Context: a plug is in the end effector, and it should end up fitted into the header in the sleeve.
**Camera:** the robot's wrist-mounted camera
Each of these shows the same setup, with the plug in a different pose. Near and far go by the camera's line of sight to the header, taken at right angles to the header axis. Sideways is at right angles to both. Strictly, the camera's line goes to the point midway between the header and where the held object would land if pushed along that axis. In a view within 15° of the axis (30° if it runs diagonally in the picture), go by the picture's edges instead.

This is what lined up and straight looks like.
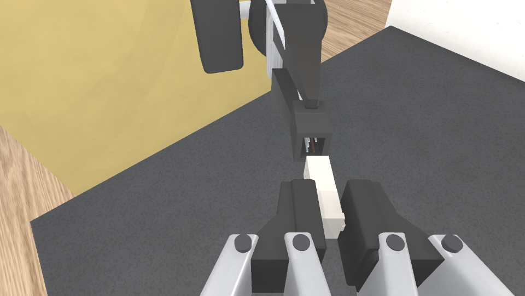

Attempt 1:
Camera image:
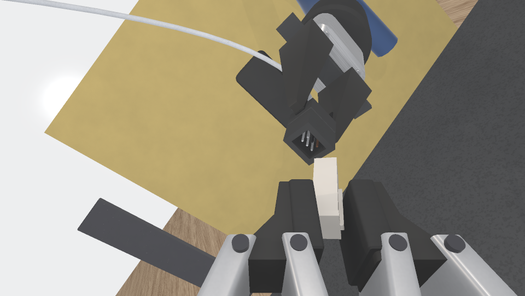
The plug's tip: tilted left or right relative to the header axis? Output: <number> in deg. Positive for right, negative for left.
-2
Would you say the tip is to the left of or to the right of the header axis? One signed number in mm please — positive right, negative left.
8
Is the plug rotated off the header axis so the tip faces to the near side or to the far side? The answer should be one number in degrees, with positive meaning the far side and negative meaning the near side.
-4
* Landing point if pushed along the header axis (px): (327, 154)

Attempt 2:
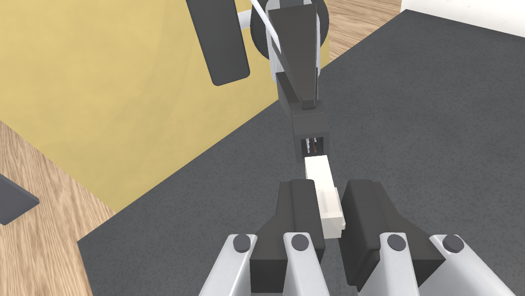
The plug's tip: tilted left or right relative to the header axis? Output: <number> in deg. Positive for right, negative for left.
0
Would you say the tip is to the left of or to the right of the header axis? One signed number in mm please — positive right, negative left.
0
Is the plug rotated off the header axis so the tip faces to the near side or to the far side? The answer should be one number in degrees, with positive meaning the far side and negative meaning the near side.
0
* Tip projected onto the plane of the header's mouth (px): (312, 148)

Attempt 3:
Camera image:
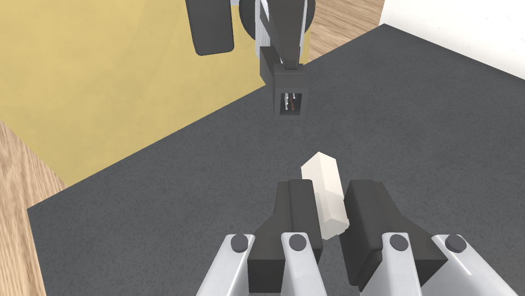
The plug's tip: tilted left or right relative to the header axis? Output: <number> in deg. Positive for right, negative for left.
1
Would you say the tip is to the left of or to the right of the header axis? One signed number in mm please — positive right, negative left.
7
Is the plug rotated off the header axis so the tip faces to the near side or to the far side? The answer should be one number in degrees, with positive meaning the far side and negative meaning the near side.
-5
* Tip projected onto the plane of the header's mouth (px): (309, 119)

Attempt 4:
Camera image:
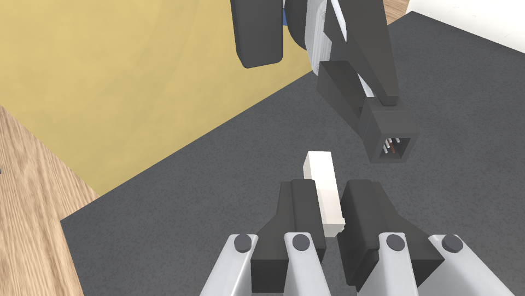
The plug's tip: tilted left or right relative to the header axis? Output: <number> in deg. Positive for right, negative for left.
3
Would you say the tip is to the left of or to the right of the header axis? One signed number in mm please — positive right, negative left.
-29
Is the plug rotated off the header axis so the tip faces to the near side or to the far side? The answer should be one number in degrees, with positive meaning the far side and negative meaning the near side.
-9
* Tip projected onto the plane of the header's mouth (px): (315, 153)

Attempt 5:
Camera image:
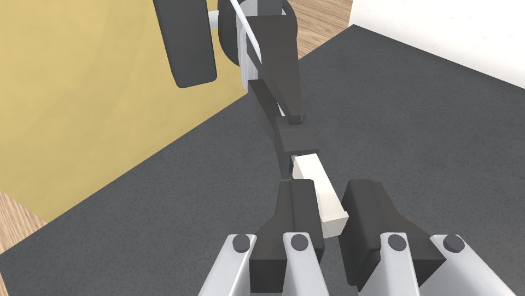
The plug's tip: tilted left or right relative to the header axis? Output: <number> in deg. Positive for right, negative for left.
-5
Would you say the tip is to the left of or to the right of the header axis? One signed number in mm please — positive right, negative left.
1
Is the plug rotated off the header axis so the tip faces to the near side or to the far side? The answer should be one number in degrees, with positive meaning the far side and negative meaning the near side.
-5
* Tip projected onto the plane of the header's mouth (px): (300, 155)

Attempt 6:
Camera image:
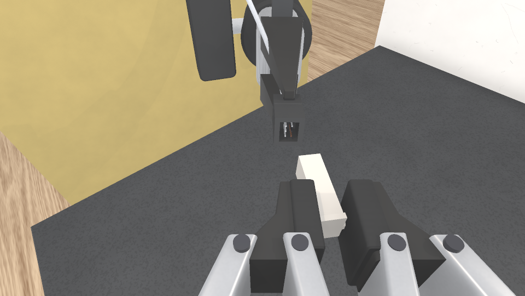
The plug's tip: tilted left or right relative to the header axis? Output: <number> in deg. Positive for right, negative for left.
-7
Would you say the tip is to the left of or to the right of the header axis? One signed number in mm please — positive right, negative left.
6
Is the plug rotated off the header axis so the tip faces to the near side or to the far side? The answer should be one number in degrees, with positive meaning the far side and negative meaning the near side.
-9
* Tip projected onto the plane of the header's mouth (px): (299, 120)

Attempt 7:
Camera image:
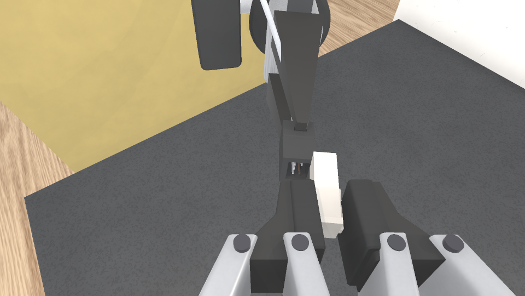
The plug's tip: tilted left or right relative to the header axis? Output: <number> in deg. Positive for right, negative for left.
4
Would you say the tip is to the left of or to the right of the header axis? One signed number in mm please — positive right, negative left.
11
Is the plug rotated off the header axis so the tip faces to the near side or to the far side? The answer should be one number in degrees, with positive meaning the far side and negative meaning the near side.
-4
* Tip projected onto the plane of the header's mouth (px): (321, 153)
